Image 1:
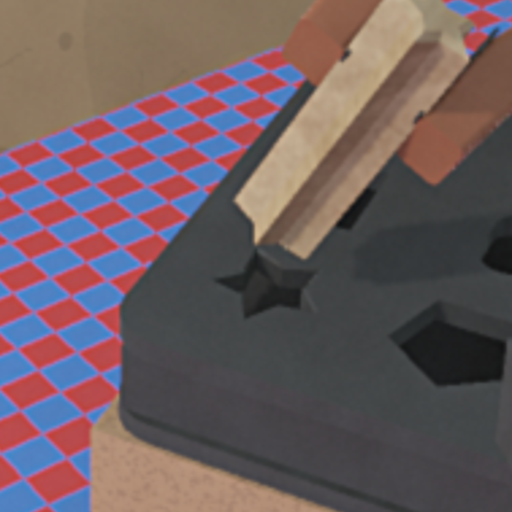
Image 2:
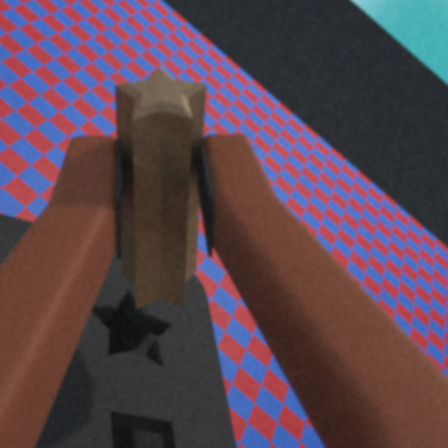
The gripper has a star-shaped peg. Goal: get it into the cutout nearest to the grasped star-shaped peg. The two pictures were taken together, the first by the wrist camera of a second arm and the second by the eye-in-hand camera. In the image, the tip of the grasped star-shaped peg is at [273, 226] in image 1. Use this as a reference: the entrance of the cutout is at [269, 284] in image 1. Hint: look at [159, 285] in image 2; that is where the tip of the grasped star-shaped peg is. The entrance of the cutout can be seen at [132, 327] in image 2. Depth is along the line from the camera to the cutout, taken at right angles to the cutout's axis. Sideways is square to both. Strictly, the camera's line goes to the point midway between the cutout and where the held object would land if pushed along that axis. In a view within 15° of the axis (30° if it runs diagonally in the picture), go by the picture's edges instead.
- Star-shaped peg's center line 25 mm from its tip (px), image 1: [344, 136]
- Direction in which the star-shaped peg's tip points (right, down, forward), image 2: [-0.05, 0.75, 0.67]
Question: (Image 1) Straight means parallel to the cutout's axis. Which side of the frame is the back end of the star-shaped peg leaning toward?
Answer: Right
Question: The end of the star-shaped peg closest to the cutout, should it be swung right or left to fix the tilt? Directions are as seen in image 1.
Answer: It should be swung right.
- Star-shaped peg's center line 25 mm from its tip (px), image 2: [160, 205]
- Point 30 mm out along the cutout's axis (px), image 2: [193, 241]
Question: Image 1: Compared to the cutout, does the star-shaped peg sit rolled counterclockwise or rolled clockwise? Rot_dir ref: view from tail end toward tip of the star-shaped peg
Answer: Clockwise
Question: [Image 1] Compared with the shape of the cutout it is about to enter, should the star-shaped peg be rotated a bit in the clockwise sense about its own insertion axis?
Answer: No
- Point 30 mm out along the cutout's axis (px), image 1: [282, 149]
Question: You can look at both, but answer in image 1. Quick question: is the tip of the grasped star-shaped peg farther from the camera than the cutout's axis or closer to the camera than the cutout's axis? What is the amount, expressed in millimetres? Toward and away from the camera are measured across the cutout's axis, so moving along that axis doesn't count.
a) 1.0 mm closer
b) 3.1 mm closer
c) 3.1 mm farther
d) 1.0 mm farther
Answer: a
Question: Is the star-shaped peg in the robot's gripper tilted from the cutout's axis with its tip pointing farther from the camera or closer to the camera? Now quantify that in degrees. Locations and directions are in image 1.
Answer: 8° farther
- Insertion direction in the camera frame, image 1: [-0.04, 0.74, 0.67]
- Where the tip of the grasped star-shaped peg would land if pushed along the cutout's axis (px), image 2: [132, 324]
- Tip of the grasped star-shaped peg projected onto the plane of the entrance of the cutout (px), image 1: [267, 287]
